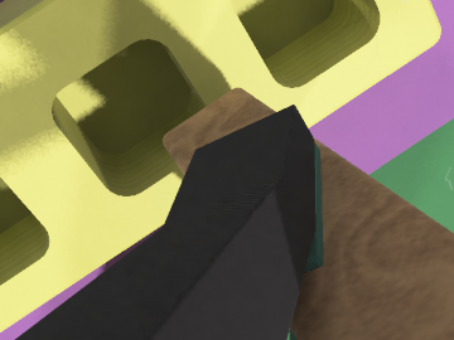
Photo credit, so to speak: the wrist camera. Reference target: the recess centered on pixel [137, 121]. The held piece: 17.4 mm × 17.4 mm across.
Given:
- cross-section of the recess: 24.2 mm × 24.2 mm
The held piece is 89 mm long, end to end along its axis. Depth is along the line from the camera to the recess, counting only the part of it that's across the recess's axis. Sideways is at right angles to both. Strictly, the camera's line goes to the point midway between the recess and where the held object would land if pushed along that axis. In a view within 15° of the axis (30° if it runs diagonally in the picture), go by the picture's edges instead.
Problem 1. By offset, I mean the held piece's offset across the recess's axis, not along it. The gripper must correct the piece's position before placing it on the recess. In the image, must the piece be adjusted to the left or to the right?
To the left
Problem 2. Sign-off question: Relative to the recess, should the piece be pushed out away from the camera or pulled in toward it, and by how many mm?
In toward the camera, 10 mm
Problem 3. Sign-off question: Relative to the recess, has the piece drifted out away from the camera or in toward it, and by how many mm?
Out away from the camera, 10 mm
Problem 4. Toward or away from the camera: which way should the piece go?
Toward the camera
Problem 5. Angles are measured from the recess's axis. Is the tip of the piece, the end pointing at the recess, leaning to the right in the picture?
No
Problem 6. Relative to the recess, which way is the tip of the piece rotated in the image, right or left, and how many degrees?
Left, 2 degrees
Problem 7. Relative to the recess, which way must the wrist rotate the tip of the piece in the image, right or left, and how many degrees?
Right, 2 degrees
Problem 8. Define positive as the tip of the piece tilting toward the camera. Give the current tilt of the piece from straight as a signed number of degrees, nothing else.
-3
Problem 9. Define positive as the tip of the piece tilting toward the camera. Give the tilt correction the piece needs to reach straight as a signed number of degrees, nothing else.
3
